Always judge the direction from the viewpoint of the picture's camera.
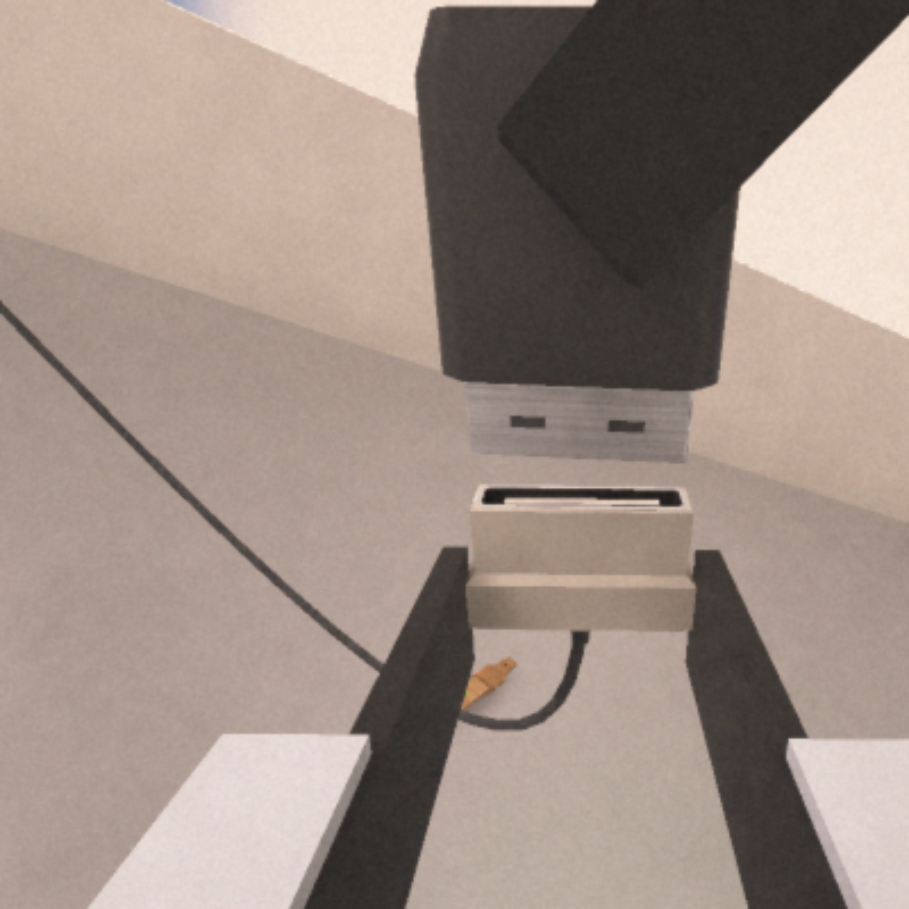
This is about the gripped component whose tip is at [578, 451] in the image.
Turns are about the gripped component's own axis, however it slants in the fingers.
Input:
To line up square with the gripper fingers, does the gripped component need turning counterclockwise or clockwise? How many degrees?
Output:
counterclockwise, 5 deg
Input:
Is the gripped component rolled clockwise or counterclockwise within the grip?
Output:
clockwise
